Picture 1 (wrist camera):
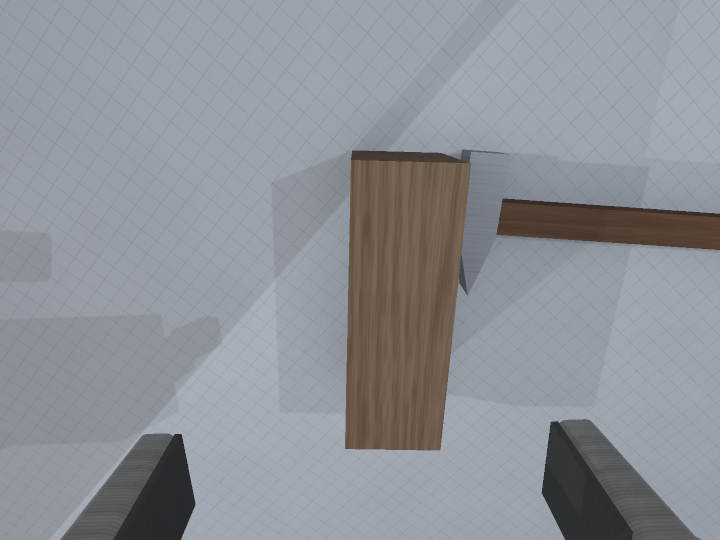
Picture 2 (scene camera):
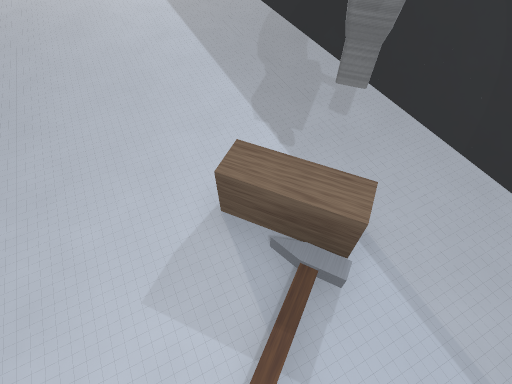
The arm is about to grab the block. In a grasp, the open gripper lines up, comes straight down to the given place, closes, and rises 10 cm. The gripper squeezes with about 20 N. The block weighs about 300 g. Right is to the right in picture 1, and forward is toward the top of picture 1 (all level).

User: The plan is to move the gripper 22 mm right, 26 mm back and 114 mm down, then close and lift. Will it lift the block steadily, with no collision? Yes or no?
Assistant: No

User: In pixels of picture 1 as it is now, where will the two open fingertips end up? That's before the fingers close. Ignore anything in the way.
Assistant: (331, 329) and (482, 324)

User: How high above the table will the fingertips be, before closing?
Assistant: 72 mm

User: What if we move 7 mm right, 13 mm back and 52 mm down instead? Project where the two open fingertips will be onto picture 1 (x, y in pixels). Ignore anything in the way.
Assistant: (274, 380) and (492, 372)

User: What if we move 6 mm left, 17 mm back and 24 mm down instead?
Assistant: (207, 452) and (476, 443)
